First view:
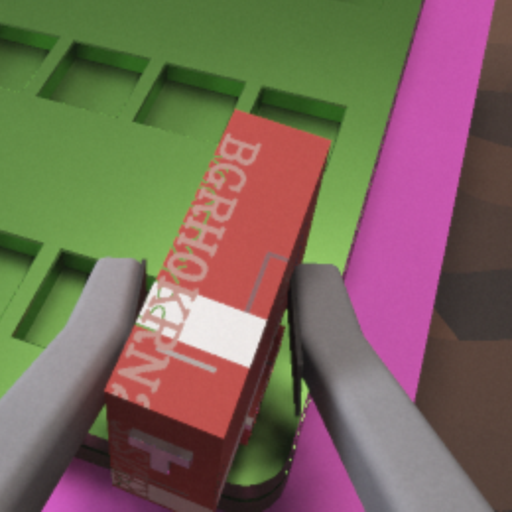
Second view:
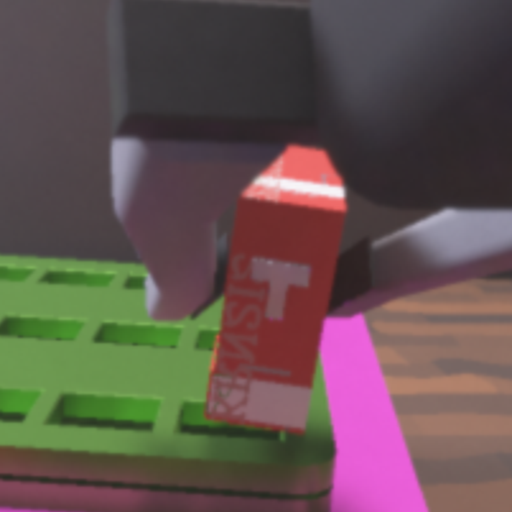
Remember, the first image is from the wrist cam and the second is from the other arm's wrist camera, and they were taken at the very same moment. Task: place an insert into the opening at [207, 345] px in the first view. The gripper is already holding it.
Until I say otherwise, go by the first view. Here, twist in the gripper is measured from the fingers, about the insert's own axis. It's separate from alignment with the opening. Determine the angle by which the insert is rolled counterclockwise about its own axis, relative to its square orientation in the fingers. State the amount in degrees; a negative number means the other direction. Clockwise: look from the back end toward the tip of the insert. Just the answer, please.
-19

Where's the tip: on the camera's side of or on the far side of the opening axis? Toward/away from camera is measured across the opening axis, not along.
camera's side

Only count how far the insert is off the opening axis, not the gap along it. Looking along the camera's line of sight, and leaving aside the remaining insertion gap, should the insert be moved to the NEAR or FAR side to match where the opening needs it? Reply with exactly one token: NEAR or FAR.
FAR

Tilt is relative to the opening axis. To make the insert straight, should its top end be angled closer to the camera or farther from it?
It should be angled farther from the camera.

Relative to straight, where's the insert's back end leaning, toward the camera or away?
It's leaning toward the camera.

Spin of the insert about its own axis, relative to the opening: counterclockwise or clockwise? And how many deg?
clockwise, 1°

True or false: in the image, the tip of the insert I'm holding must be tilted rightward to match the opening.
True

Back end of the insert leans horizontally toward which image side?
Right

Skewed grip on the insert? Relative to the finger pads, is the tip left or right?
left
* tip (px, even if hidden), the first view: [214, 378]
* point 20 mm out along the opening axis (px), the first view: [206, 287]
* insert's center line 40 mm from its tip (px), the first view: [227, 271]
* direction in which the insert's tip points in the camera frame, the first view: [-0.05, 0.68, 0.73]
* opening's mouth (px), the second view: [231, 418]
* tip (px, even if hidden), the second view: [254, 407]
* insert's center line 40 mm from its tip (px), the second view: [287, 204]
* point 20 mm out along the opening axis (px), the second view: [237, 324]
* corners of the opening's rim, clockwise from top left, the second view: [183, 398], [281, 405], [283, 440], [175, 432]
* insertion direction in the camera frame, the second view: [-0.05, 0.91, 0.41]
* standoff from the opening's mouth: 6 mm
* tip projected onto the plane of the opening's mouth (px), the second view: [252, 435]
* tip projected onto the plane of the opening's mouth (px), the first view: [214, 394]
